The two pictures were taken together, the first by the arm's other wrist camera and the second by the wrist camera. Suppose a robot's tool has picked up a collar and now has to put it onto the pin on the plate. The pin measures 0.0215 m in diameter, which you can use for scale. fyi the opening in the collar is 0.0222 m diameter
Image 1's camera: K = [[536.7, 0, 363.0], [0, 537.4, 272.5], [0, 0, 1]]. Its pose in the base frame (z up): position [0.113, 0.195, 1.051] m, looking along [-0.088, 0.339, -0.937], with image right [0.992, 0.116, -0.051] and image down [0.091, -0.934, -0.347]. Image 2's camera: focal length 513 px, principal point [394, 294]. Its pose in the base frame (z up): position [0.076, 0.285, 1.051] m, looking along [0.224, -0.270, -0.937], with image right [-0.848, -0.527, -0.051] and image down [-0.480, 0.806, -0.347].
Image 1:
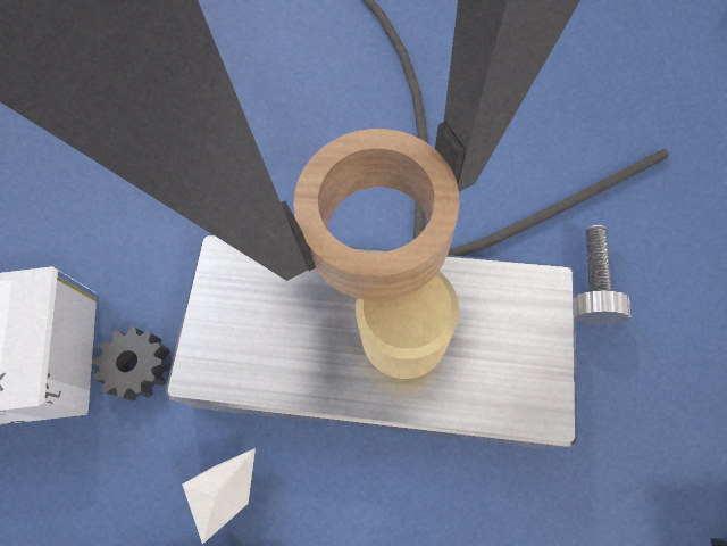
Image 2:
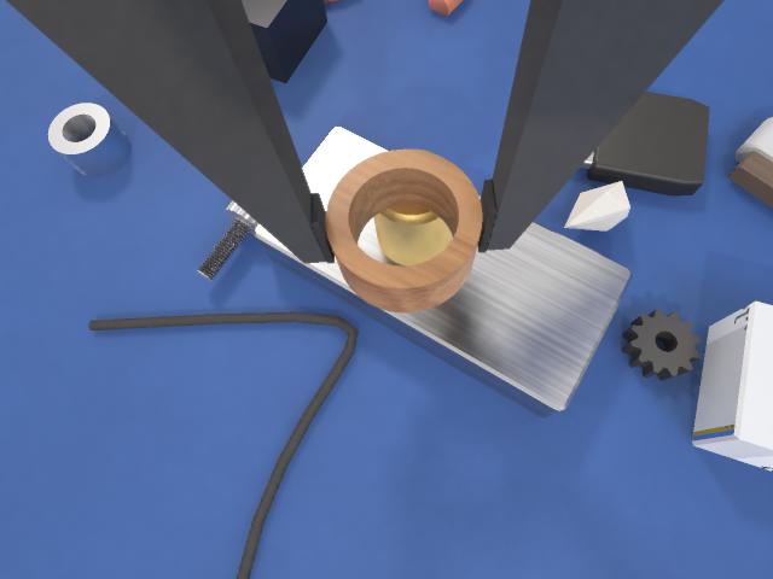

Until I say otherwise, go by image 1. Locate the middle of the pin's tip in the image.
[407, 305]

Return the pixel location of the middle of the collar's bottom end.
[378, 232]

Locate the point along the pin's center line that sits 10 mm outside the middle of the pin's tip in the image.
[408, 290]

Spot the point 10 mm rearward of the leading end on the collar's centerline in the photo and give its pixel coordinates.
[376, 211]

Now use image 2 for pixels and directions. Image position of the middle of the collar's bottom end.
[405, 248]

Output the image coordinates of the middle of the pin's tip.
[412, 182]

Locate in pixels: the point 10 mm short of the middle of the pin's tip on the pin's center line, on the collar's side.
[411, 157]

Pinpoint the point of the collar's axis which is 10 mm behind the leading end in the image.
[404, 227]

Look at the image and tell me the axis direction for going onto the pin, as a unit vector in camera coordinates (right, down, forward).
[0.05, 0.35, 0.94]

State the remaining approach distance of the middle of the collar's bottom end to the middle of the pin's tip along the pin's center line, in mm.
0 mm

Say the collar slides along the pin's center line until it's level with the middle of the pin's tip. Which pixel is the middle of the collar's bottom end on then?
[405, 248]

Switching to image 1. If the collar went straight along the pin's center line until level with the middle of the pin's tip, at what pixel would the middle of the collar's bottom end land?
[378, 232]

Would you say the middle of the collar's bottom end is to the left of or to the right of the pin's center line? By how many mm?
6 mm left

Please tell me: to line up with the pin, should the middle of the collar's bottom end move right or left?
Right

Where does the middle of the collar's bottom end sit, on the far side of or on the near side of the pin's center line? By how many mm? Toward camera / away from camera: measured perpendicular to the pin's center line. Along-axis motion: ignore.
16 mm to the far side

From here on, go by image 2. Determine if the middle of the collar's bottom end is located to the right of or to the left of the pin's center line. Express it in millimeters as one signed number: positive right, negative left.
-2
